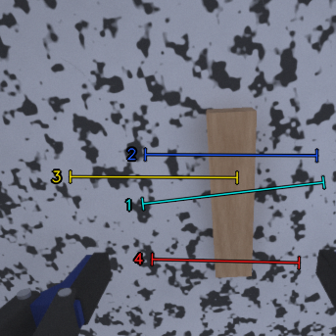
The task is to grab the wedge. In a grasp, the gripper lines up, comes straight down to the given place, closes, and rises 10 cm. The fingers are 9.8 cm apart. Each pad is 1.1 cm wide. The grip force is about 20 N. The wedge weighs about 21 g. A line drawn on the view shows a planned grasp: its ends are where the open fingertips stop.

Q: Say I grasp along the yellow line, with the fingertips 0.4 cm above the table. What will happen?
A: A finger hits the wedge on the way in.
